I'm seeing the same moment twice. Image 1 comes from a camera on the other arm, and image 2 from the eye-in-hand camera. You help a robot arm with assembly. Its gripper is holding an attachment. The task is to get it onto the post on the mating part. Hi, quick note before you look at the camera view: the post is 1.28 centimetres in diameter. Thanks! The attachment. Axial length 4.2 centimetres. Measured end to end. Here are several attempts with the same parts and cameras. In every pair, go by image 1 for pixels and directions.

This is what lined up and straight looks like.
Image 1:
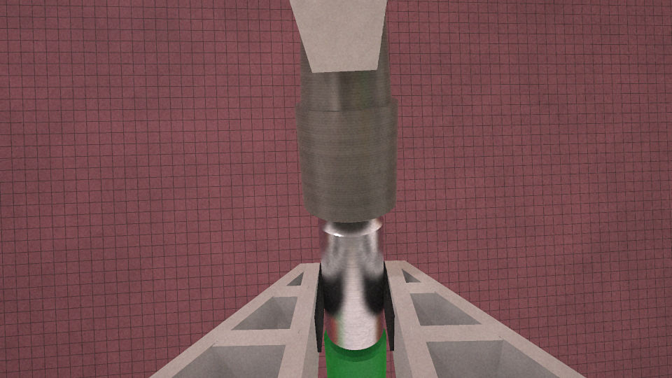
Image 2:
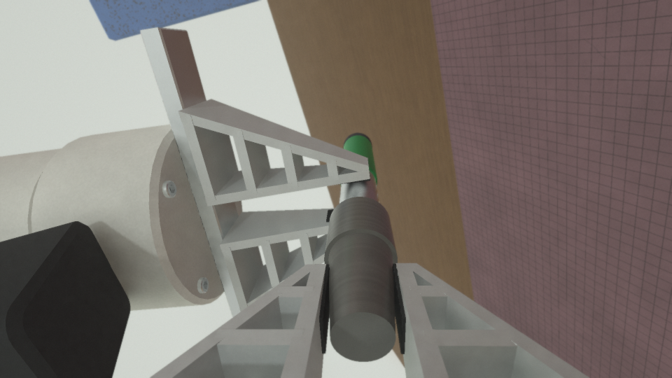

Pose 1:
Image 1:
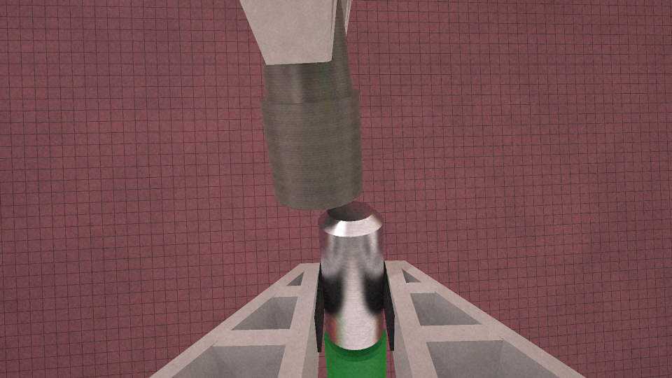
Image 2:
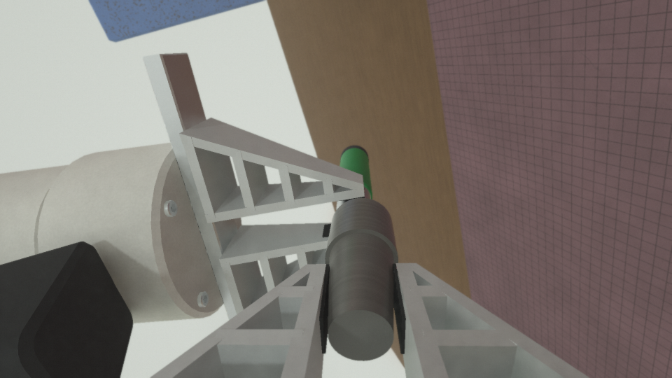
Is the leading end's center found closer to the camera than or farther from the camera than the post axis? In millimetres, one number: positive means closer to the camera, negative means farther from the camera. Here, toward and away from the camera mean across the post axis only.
-3
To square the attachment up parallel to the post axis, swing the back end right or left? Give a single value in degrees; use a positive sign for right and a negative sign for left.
1.3
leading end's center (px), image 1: (319, 190)
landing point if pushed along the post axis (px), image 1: (320, 205)

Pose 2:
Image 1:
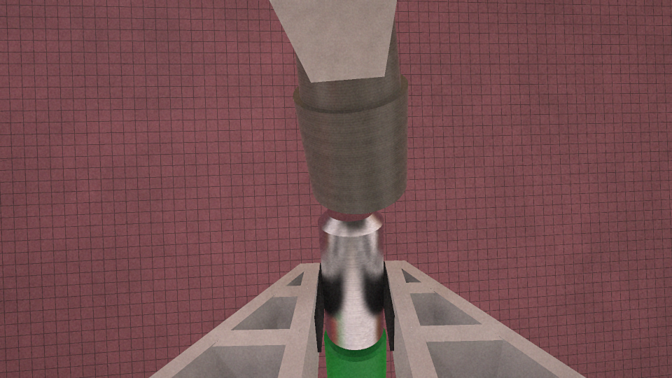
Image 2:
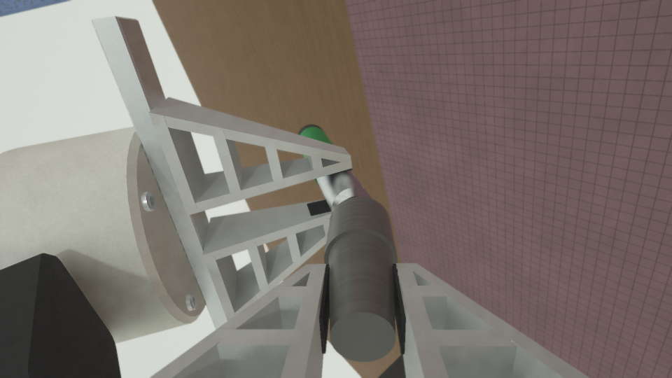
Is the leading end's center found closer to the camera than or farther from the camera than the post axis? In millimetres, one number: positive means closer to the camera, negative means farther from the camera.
0
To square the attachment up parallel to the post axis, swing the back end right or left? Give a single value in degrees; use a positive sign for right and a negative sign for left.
3.4
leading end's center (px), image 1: (358, 183)
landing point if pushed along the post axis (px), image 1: (359, 210)

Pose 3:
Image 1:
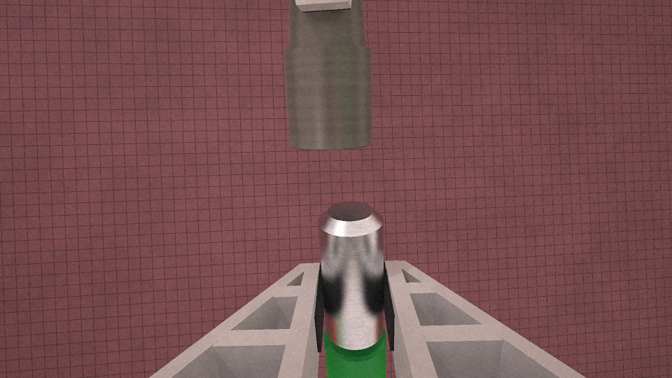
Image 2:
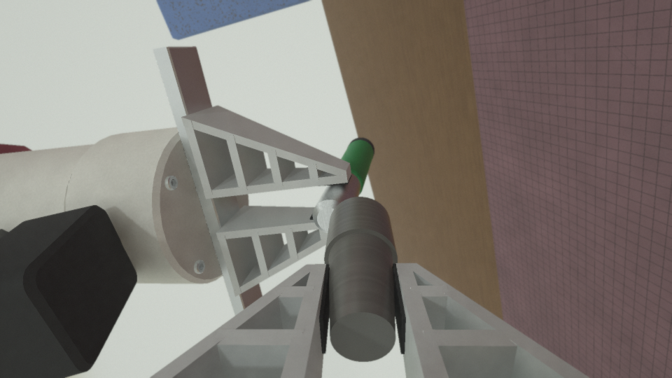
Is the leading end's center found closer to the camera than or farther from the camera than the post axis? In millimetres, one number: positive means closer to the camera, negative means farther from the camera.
-12
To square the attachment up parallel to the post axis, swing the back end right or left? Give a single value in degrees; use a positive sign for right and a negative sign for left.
-1.0
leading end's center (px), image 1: (331, 144)
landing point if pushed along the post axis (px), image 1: (333, 188)
